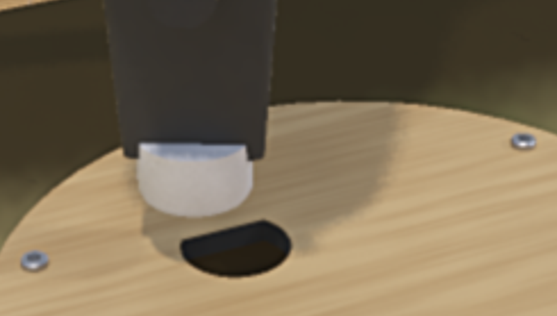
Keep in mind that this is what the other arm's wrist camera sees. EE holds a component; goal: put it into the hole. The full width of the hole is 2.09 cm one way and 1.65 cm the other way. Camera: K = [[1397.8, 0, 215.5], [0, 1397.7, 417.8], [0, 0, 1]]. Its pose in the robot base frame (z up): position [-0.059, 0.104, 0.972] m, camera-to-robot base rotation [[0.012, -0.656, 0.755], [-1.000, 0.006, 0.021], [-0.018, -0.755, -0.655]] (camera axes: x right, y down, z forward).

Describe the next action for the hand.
Twist the component 26 degrees counterclockwise, as seen from its top. Shift the component 7.1 mm right and 1.1 mm away from the camera. Then push it straight in.
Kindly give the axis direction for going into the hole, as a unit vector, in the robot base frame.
[0.00, 0.00, -1.00]
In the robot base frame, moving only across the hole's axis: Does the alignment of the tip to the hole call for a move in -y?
yes
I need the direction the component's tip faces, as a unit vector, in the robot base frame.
[-0.02, 0.01, -1.00]
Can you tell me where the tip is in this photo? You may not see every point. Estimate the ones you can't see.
[195, 188]
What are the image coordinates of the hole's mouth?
[235, 245]
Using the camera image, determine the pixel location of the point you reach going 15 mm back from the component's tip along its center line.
[193, 112]
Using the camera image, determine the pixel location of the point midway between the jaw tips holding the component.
[188, 3]
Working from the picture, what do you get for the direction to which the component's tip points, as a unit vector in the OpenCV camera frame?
[0.01, 0.77, 0.64]
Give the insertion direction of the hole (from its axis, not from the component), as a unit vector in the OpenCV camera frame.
[0.02, 0.75, 0.66]
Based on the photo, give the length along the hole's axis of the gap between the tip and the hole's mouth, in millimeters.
13.2
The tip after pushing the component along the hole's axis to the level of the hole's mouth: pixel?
[197, 249]
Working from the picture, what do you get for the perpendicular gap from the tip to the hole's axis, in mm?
7.2
